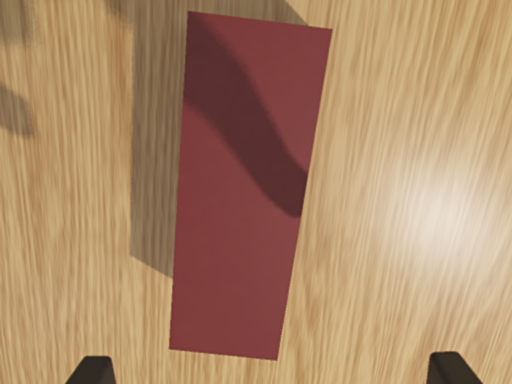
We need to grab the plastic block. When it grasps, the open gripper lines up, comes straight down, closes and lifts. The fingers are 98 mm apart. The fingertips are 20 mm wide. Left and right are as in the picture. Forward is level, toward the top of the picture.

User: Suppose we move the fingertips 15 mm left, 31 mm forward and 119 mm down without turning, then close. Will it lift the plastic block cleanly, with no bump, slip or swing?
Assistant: Yes.
